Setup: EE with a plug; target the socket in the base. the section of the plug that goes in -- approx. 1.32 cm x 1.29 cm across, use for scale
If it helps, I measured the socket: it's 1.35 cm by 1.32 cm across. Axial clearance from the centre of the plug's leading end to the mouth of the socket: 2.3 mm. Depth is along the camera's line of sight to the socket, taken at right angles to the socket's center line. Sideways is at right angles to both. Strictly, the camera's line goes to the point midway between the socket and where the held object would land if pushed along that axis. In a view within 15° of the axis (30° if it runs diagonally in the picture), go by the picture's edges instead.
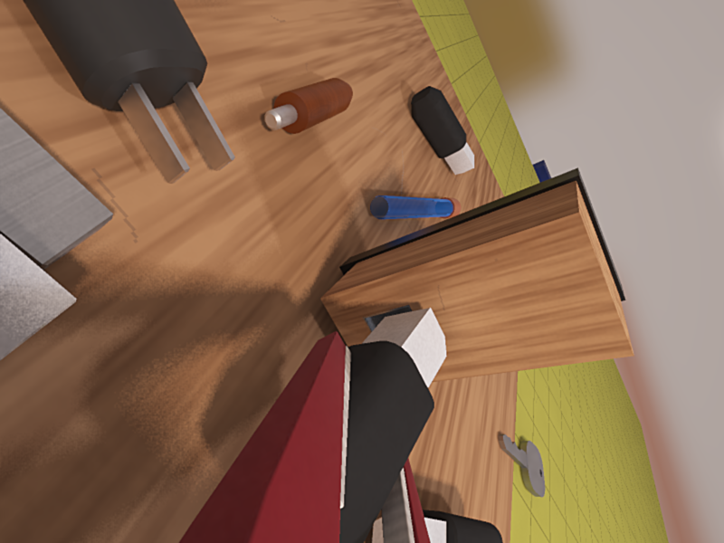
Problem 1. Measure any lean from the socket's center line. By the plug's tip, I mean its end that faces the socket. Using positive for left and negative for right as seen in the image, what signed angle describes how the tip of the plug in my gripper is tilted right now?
-5°
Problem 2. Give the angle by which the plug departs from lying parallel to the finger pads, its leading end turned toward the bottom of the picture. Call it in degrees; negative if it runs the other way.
1
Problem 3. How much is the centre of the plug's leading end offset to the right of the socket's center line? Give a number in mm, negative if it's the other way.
4.6
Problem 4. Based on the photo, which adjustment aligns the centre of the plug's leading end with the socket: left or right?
left
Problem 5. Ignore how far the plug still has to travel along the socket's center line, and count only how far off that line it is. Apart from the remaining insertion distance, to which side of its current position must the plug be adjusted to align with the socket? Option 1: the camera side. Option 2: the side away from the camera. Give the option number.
2
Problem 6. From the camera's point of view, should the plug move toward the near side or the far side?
Toward the far side.
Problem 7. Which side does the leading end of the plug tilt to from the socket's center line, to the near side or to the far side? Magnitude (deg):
near side, 4°
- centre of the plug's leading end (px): (418, 334)
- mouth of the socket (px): (397, 334)
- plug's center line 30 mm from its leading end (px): (352, 427)
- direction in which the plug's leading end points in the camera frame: [0.51, -0.44, 0.74]
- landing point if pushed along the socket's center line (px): (421, 329)
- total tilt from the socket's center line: 6°
